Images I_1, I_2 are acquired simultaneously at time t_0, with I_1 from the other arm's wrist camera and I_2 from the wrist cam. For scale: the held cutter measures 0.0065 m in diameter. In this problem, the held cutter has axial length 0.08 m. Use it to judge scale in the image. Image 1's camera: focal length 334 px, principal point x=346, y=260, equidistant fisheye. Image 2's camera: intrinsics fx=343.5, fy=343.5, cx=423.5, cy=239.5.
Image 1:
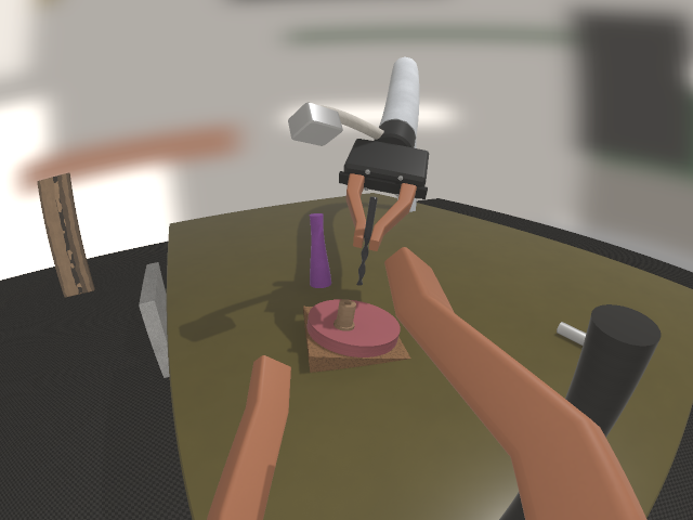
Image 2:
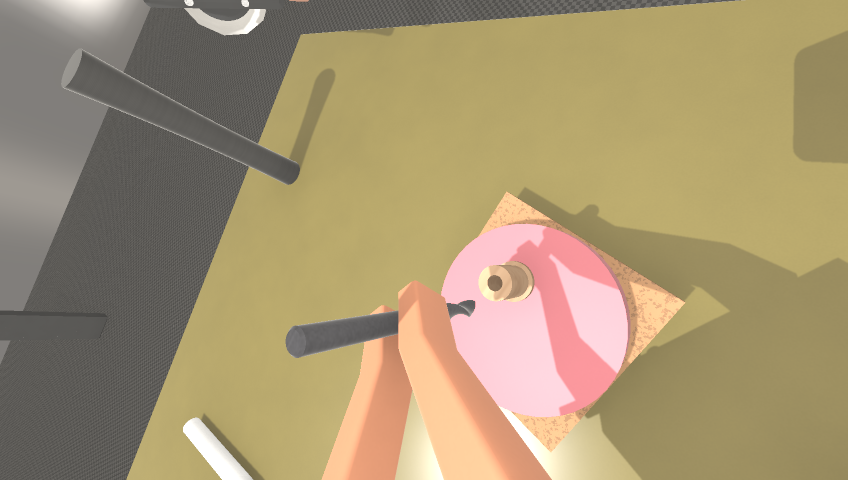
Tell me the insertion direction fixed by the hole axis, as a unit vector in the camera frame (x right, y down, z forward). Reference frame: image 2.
[0.58, 0.06, 0.82]
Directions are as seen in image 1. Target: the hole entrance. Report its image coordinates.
x=347, y=303
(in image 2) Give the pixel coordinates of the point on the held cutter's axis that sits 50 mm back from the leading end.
x=388, y=323
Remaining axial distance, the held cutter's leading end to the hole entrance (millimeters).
17.7 mm
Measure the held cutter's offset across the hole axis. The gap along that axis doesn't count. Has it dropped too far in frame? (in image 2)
Yes
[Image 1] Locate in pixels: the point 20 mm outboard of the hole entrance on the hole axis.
x=351, y=283
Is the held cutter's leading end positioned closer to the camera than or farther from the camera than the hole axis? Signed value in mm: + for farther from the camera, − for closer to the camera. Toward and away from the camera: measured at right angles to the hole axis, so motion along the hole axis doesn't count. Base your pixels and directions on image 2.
3.9
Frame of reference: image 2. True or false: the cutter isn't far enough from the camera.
False
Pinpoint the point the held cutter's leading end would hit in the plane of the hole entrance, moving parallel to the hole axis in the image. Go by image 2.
x=490, y=303
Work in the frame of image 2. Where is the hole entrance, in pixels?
x=494, y=283
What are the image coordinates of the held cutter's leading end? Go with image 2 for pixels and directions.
x=471, y=307
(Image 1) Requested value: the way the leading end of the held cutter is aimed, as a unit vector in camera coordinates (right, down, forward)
[-0.14, 0.94, 0.32]
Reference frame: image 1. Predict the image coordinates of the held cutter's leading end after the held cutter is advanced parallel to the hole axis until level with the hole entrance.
x=356, y=302
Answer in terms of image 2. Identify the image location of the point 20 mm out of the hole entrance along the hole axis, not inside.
x=473, y=285
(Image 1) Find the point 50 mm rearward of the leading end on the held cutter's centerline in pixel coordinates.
x=368, y=231
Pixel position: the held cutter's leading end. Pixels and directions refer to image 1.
x=359, y=284
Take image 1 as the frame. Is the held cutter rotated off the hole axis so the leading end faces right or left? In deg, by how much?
Right, 1°
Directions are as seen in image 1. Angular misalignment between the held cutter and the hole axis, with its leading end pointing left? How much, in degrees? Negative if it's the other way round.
-1
